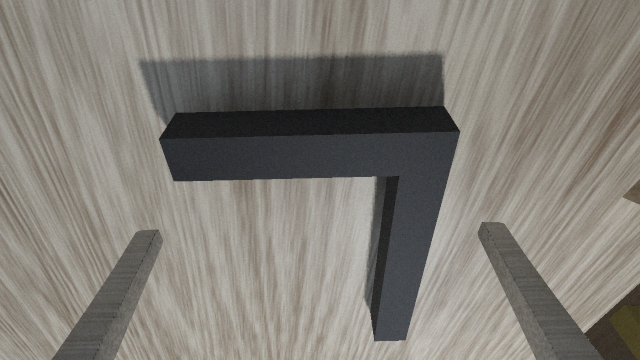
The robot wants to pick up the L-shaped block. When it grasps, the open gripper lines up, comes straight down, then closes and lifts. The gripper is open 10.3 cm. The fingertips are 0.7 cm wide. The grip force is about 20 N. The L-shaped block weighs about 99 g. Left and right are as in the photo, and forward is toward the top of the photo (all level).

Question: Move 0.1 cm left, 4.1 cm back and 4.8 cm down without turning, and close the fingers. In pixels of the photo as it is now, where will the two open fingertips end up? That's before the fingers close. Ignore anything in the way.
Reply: (215, 220) and (419, 215)

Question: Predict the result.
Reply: A finger hits the L-shaped block on the way in.
